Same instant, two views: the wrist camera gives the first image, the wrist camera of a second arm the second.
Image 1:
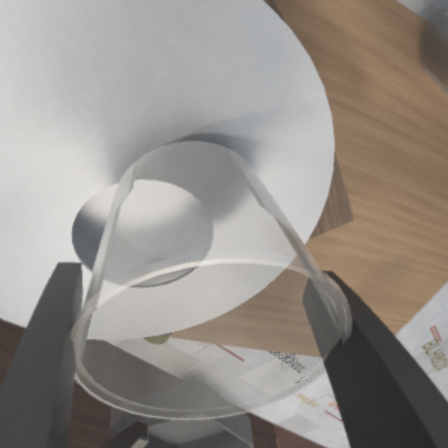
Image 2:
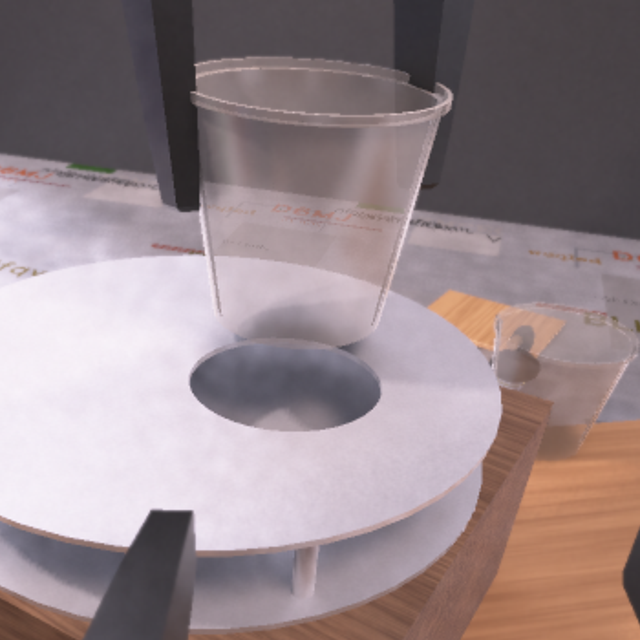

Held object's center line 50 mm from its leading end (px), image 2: (312, 100)
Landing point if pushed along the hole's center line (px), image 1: (186, 191)
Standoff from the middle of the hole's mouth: 8.3 mm
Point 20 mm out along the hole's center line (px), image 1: (144, 282)
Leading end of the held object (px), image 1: (189, 207)
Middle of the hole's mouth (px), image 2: (285, 380)
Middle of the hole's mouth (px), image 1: (142, 239)
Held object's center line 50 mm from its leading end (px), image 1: (210, 348)
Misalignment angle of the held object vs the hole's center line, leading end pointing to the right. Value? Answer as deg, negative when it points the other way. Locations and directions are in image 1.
0
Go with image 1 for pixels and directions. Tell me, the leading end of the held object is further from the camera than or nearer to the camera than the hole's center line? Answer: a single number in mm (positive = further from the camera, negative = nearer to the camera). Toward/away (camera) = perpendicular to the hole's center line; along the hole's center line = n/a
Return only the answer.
-18.3
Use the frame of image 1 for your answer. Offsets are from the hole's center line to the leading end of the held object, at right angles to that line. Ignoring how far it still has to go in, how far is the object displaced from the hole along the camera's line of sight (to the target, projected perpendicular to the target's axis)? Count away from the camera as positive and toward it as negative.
-18.3 mm
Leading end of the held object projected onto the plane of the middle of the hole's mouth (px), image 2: (294, 339)
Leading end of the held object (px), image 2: (296, 310)
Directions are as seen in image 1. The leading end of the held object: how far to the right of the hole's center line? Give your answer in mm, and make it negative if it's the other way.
+15.9
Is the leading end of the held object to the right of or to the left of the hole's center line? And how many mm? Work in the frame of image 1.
Right, 15.9 mm
